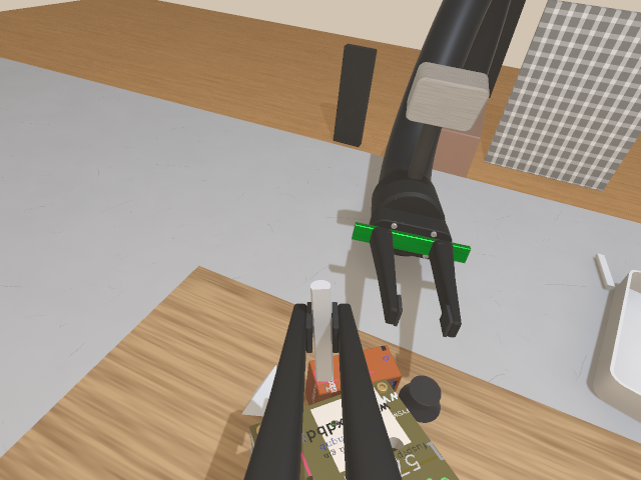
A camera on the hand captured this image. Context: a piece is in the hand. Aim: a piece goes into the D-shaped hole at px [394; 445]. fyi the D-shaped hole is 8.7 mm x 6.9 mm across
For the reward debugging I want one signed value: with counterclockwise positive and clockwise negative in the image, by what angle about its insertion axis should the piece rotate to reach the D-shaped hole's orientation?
23°
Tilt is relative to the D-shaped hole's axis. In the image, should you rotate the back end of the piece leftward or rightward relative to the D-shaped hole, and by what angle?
Rightward, 2°
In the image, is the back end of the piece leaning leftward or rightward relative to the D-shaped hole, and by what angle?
Leftward, 2°
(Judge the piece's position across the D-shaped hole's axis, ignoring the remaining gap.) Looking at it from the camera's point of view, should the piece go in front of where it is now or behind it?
front
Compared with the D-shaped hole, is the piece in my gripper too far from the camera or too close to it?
It's too far from the camera.
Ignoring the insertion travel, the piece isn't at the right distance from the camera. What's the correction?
Bring it closer to the camera.
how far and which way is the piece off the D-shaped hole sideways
34.7 mm left
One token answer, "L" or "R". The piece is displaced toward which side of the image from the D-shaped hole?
L
